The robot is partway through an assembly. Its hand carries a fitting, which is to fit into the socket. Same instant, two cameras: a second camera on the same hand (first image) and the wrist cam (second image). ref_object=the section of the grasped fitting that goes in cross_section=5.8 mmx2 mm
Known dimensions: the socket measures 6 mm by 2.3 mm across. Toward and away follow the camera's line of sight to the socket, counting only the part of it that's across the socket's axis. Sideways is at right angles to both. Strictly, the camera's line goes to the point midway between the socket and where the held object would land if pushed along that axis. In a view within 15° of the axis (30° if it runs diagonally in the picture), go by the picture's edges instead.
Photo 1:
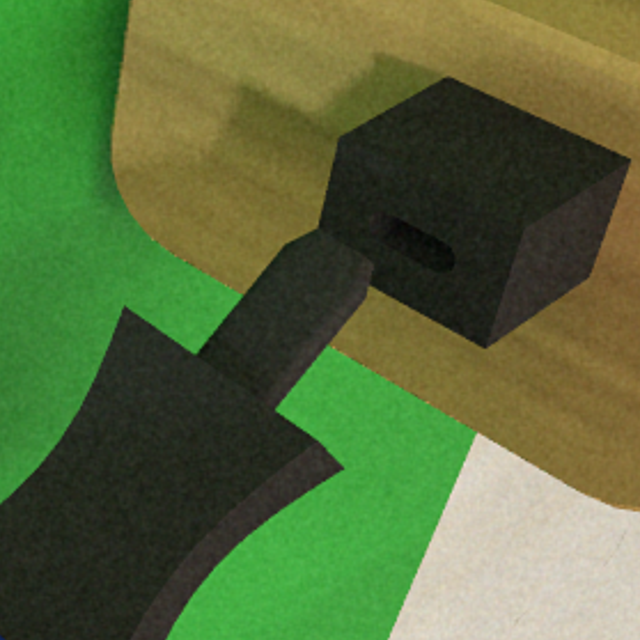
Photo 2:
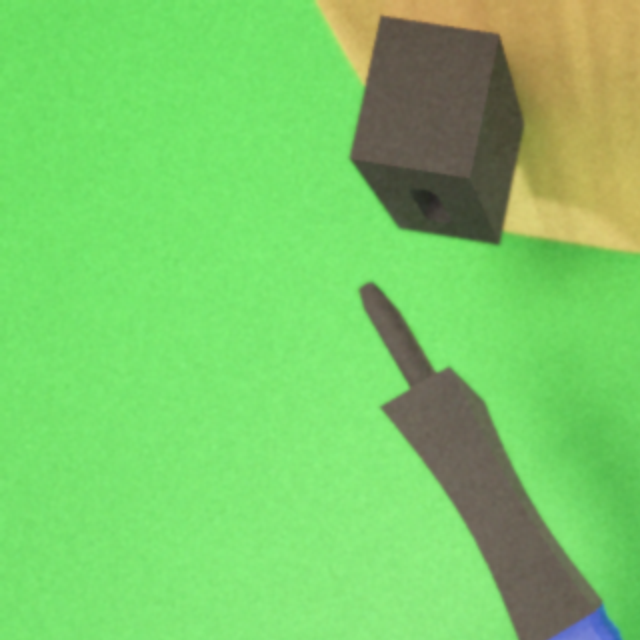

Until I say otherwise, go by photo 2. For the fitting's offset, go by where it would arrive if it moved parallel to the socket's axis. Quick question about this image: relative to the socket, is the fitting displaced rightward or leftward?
It's displaced leftward.
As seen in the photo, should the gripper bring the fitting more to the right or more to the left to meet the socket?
It should bring it more to the right.
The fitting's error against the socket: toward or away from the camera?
Away
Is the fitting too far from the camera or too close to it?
Too far from the camera, by 1 mm.
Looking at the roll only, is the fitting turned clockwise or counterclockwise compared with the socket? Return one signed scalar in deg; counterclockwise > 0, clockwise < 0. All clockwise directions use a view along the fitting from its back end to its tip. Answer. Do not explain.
-1
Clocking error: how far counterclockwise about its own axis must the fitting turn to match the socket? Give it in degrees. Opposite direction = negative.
1
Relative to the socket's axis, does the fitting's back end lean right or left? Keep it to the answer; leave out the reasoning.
Right
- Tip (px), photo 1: [344, 246]
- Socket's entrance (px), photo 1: [411, 242]
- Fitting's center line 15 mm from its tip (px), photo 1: [181, 447]
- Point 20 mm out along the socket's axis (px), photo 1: [197, 375]
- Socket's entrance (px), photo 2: [430, 206]
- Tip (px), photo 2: [371, 291]
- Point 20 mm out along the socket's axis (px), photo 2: [378, 452]
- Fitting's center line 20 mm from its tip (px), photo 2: [500, 510]
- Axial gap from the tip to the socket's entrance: 8 mm
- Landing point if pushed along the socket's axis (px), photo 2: [391, 200]
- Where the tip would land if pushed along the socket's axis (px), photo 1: [423, 198]
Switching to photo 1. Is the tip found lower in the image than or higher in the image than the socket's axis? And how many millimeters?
2 mm higher
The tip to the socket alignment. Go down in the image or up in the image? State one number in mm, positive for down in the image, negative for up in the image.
2
